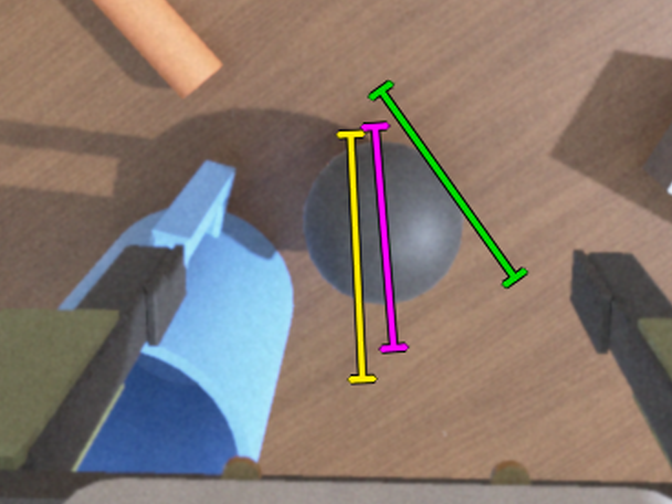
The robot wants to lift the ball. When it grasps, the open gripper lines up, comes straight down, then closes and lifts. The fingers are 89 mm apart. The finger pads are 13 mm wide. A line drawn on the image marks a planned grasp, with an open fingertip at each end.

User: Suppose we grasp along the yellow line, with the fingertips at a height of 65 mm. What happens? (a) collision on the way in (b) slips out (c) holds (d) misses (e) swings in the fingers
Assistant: d
